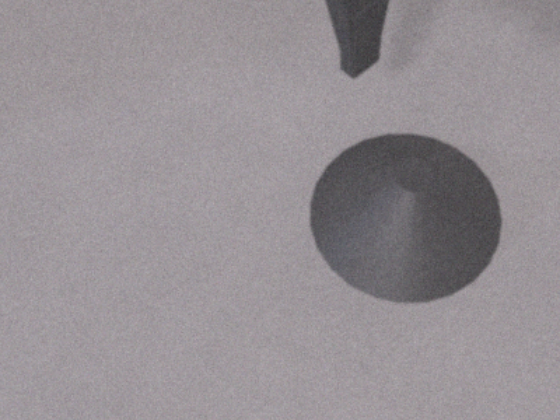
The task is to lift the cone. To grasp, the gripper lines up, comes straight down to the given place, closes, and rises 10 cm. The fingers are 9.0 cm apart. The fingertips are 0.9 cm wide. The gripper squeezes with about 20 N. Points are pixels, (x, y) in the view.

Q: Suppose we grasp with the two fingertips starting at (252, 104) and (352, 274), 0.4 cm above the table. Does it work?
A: No
